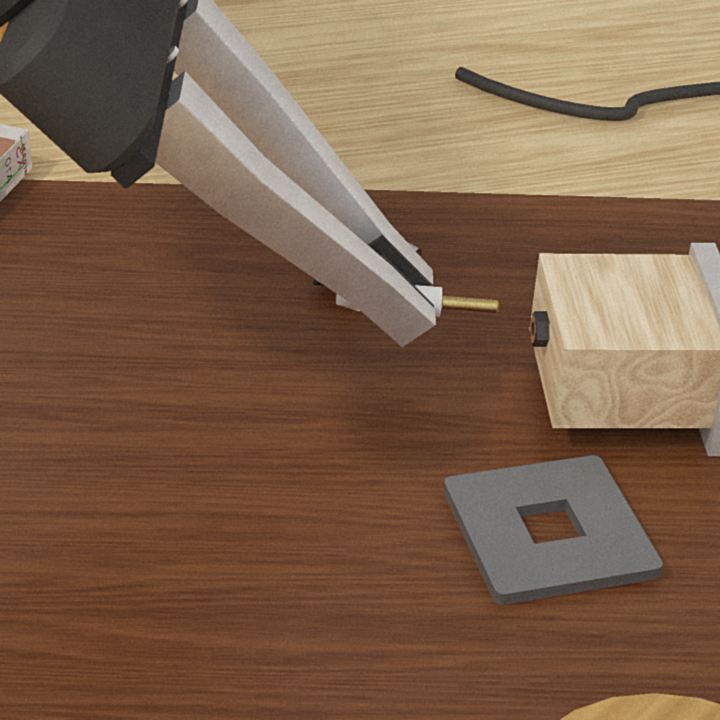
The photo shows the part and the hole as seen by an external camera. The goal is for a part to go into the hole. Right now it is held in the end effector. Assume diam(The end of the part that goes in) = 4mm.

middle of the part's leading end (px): (498, 306)
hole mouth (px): (532, 328)
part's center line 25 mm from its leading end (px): (417, 300)
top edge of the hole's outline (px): (532, 321)
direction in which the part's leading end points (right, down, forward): [1.00, 0.07, 0.05]
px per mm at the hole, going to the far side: 0.6

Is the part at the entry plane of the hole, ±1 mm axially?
no
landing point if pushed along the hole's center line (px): (529, 306)
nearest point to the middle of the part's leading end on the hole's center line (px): (501, 328)

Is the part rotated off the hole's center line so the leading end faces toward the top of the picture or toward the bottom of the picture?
down

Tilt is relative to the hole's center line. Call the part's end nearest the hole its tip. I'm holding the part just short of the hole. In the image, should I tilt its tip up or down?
Up

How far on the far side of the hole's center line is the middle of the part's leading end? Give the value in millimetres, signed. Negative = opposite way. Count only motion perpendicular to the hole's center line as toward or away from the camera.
6.6
